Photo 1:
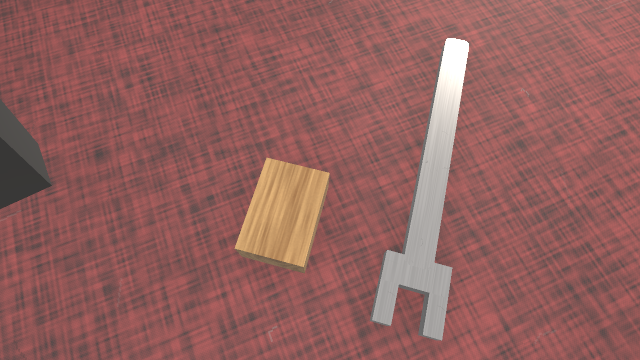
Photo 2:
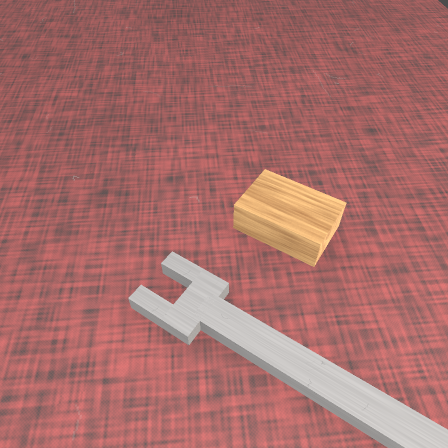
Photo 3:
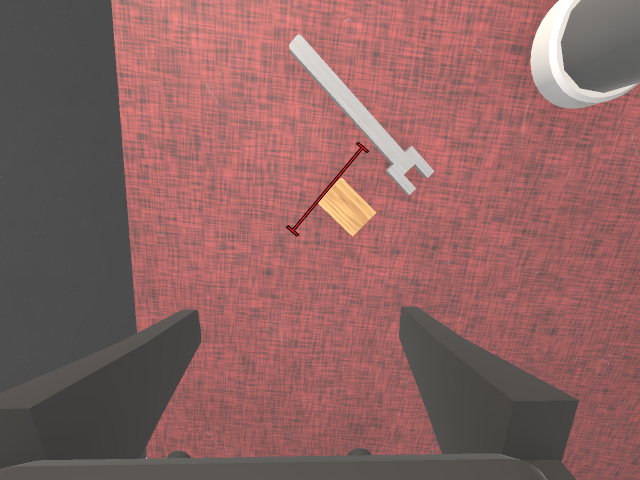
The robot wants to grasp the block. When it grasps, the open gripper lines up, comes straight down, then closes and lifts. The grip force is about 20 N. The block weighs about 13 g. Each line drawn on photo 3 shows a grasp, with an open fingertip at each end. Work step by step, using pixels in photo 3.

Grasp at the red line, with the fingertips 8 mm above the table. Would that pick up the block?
Open fingertips: [292, 230] and [362, 147]
Way in: clear.
The fingers overlap it by 9 mm from their tips.
Width at the pads: 29 mm
Once gripped, the pads press on it head-on.
Weight: about 13 g
Center of mass: [346, 206], 20 mm horizontally from the middle of where it's gripped
The pads can hold that.
Answer: Yes
